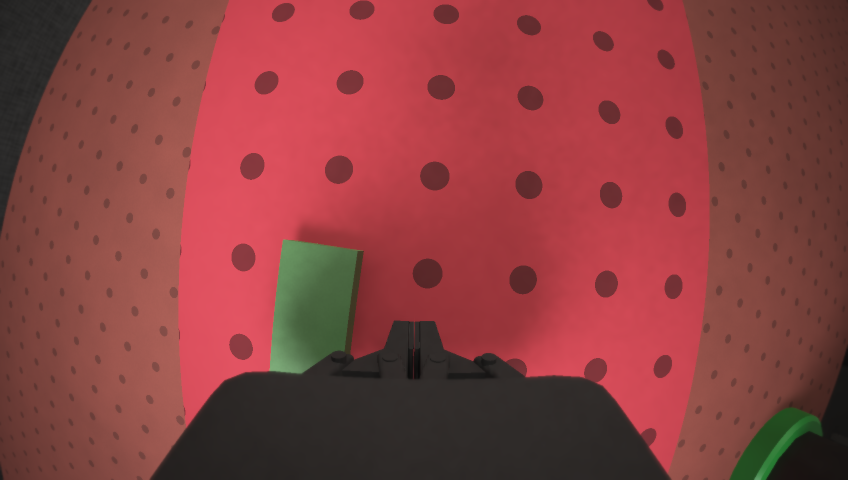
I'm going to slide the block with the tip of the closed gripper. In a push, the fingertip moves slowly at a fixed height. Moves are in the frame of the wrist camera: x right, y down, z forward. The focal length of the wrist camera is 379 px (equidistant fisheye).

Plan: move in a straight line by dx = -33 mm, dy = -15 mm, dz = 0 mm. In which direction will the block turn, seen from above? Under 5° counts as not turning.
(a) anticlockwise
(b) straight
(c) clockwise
a

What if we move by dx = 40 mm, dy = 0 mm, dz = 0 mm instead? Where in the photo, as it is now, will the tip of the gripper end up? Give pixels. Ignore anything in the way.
(519, 336)

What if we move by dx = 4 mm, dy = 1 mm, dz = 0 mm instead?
(424, 340)

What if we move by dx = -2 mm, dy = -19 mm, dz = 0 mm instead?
(409, 287)
